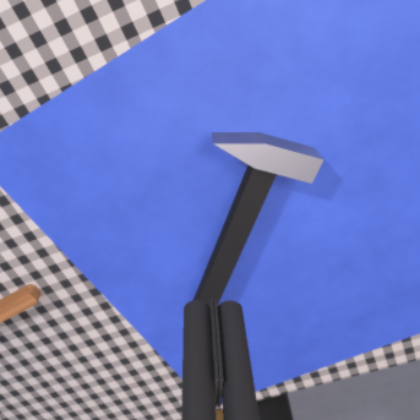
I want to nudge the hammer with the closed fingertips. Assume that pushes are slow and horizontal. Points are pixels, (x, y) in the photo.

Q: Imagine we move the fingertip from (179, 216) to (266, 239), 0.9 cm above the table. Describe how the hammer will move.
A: It slides, and turns counterclockwise by about 35° (seen from above).
